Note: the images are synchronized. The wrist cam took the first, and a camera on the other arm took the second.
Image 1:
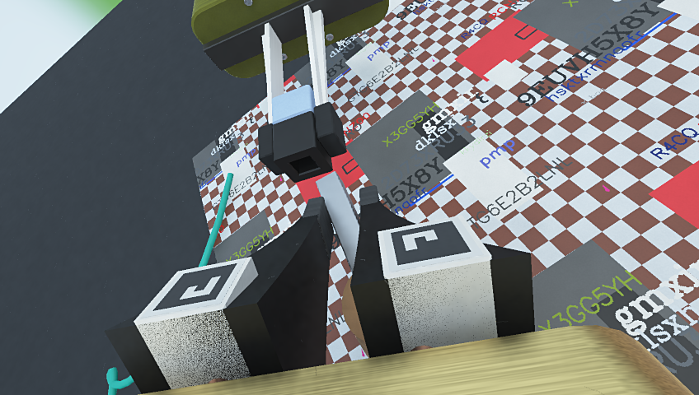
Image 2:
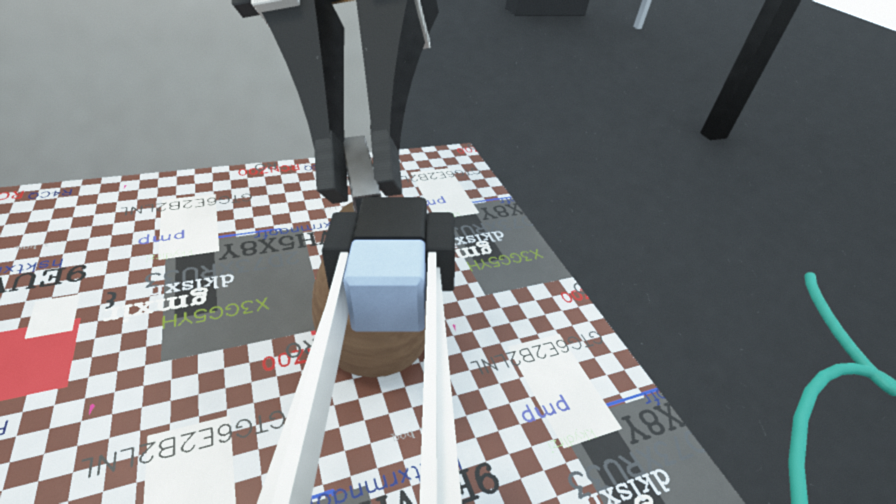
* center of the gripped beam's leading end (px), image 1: [329, 182]
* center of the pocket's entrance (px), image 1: [304, 166]
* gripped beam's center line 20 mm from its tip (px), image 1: [345, 218]
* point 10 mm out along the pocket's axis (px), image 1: [305, 184]
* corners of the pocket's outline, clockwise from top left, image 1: [288, 163], [309, 156], [319, 168], [299, 174]
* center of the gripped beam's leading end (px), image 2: [368, 206]
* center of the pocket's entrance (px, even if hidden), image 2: [395, 223]
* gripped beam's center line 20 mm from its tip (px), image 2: [361, 178]
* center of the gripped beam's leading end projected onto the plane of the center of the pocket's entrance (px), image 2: [364, 226]
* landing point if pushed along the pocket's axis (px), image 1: [326, 160]

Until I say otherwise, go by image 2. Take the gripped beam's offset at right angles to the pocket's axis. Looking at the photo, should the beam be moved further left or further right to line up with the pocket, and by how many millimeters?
Further right, 10.2 mm

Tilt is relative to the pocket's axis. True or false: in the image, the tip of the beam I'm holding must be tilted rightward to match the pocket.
False

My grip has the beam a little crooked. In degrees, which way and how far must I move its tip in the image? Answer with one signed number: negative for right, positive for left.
14°

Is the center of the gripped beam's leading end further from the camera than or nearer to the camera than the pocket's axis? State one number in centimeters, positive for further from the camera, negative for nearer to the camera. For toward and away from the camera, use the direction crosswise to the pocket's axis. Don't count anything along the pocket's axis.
0.33

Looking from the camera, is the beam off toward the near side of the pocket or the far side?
Far side

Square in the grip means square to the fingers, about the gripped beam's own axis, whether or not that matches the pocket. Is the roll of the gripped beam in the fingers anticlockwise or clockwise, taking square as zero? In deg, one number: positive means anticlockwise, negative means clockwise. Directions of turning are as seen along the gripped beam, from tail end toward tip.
9

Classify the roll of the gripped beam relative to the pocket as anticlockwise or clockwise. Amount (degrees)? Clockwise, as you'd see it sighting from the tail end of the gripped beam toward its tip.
1° clockwise
